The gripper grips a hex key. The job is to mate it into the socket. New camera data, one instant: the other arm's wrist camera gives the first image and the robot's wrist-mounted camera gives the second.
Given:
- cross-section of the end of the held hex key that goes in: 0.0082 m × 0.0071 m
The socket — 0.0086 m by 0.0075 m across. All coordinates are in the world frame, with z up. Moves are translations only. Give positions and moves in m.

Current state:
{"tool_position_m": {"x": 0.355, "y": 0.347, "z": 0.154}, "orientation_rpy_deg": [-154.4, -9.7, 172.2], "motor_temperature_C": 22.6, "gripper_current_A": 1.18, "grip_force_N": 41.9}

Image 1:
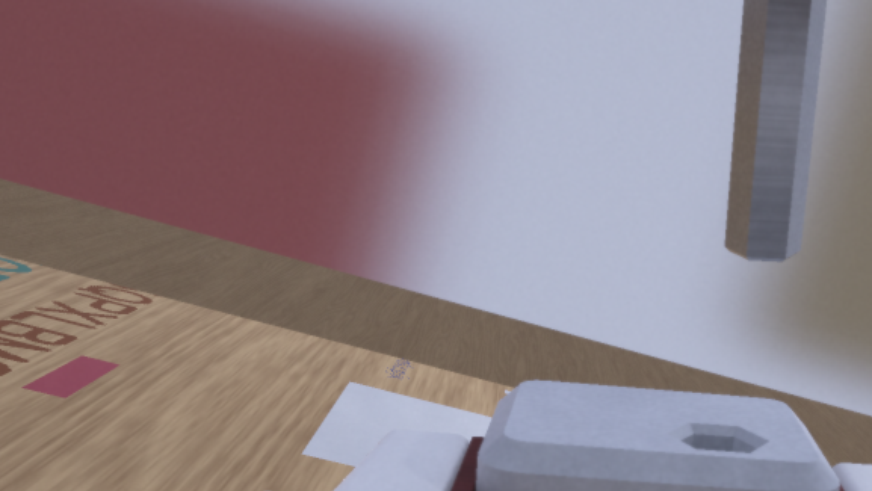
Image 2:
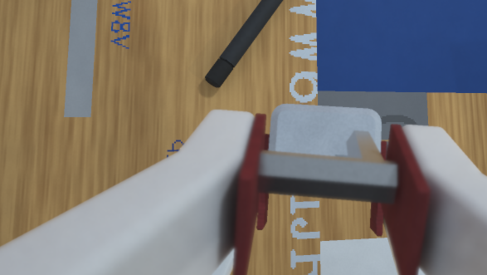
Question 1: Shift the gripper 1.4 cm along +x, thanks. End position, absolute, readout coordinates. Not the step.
{"x": 0.369, "y": 0.347, "z": 0.154}
